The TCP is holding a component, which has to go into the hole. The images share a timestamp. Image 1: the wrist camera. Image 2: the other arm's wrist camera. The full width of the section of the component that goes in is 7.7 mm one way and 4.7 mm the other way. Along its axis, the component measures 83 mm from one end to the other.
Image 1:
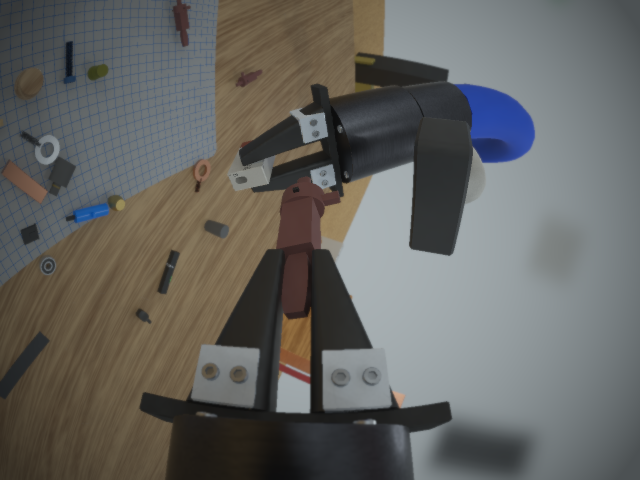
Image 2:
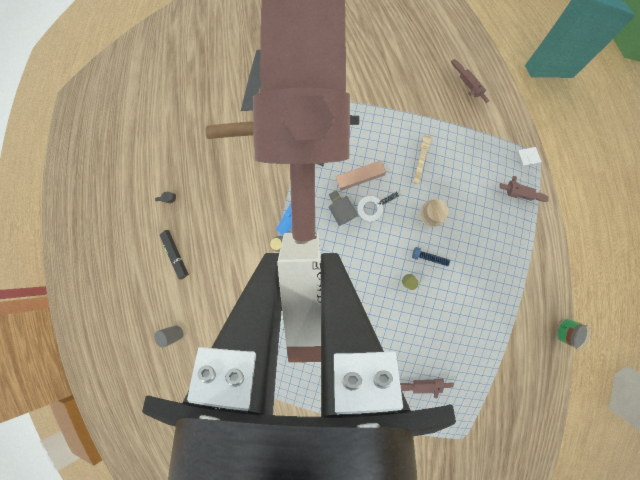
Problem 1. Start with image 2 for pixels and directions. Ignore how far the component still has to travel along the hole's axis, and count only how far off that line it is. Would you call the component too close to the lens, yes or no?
Yes
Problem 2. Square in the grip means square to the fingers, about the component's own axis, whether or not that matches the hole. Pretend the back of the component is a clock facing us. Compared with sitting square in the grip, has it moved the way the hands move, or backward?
It has moved backward, 16°.
